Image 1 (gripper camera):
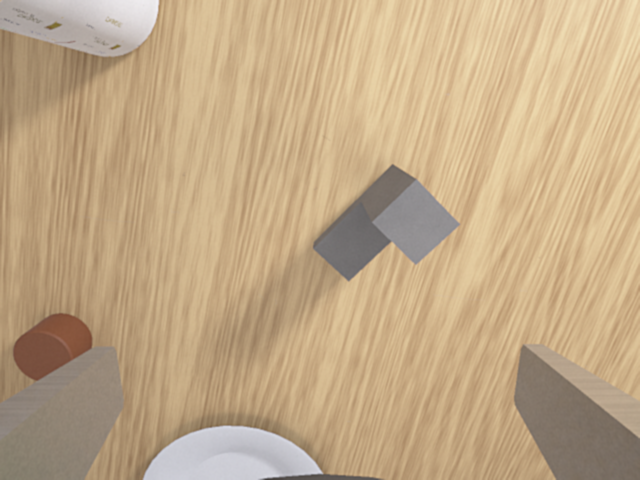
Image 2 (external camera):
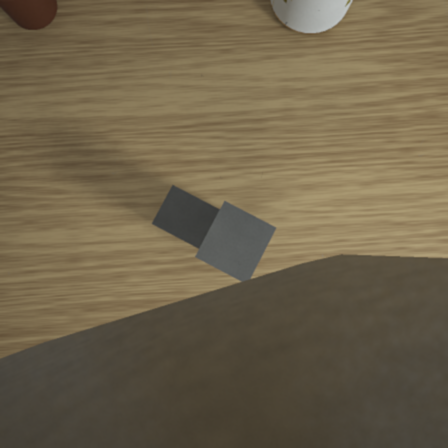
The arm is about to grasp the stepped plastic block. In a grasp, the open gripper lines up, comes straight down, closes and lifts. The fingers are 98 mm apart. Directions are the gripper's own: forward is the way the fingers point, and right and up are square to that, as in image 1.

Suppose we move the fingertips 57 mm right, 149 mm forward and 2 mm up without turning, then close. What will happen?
It's held firmly, and lifts cleanly.

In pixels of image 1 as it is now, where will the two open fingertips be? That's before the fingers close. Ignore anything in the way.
[332, 222] and [501, 221]

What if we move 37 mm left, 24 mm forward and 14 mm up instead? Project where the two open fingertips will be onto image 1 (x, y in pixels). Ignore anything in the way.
[24, 285] and [361, 283]

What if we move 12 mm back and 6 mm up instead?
[91, 384] and [545, 381]
